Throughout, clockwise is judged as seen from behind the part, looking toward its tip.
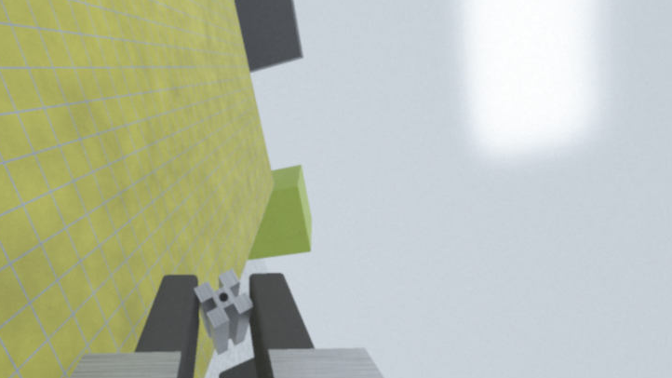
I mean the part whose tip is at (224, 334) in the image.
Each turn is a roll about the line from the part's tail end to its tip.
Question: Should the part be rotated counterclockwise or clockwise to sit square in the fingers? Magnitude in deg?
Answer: 27.5° clockwise

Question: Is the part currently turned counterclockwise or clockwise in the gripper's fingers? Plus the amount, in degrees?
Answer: 27.5° counterclockwise
